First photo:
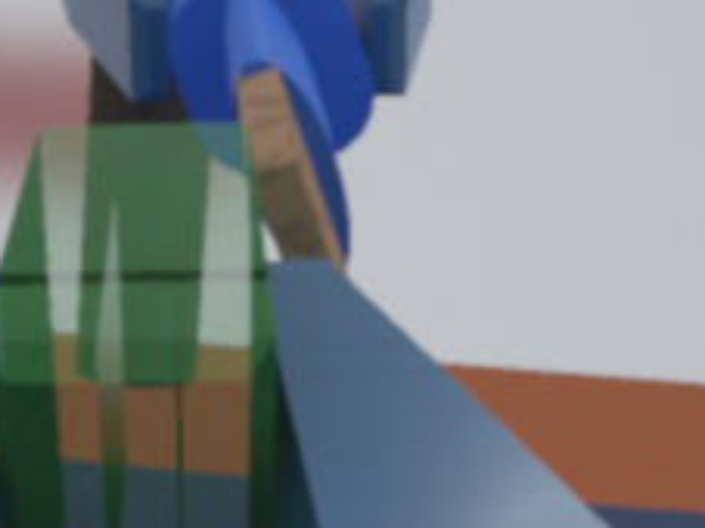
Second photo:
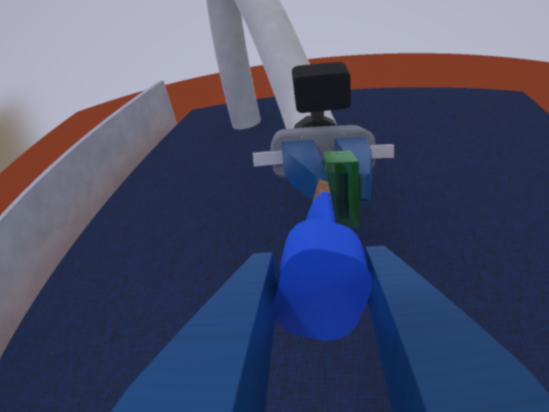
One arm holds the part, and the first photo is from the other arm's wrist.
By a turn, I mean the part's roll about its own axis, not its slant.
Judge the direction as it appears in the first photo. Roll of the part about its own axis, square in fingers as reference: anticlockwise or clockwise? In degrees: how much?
19° anticlockwise
